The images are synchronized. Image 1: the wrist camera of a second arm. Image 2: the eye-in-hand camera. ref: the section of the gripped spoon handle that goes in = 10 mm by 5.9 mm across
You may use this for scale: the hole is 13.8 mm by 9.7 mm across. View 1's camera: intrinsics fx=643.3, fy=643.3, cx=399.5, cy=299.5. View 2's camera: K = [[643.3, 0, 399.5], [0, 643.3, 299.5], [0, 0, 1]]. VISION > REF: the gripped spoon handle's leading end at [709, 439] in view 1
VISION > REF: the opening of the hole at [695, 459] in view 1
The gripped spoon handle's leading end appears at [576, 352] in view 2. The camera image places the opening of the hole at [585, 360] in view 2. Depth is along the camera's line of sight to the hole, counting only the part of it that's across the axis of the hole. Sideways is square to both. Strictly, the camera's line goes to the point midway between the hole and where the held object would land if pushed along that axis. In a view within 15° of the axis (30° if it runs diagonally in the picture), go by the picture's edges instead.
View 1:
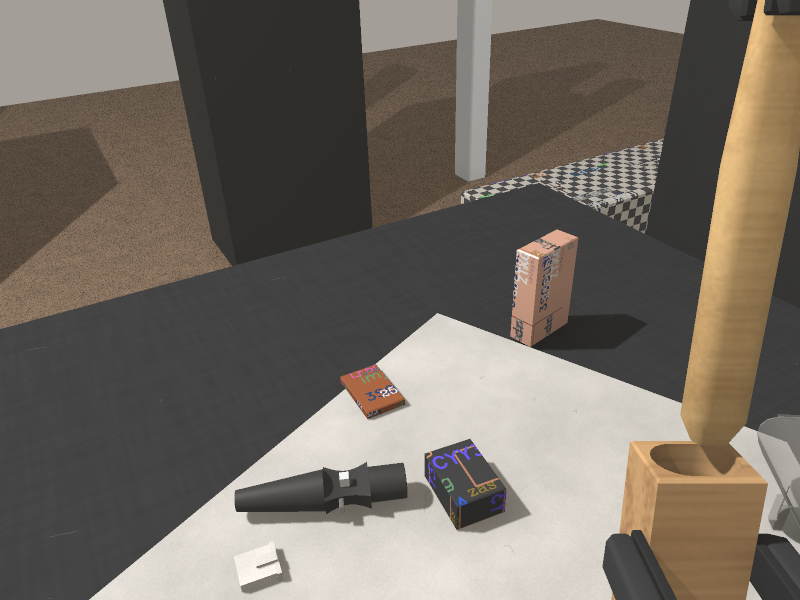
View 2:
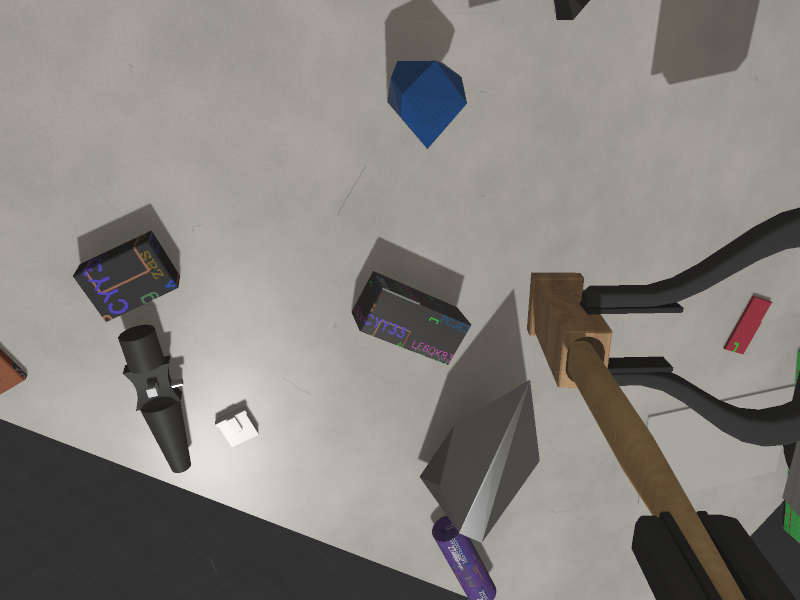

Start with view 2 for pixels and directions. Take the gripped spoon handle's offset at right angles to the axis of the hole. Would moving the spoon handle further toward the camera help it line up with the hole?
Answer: No
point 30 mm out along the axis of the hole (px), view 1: [722, 276]
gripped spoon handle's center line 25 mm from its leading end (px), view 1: [735, 293]
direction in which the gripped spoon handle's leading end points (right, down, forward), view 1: [0.00, 0.95, 0.33]
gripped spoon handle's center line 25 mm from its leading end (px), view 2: [607, 402]
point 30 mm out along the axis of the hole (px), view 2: [619, 424]
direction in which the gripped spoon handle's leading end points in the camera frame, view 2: [-0.01, -0.37, 0.93]
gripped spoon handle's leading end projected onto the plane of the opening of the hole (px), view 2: [574, 349]
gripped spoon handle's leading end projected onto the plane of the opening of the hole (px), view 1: [707, 449]

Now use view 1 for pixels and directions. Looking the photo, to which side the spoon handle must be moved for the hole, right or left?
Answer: Left

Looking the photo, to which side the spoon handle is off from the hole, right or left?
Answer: Right

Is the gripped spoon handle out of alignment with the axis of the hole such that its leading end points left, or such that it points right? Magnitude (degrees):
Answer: 1 degree left

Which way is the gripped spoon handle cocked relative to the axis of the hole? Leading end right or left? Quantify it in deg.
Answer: 1 degree left

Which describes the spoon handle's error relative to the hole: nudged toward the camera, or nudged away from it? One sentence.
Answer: It's nudged away from the camera.

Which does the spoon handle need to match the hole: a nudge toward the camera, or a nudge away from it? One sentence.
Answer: It needs a nudge toward the camera.
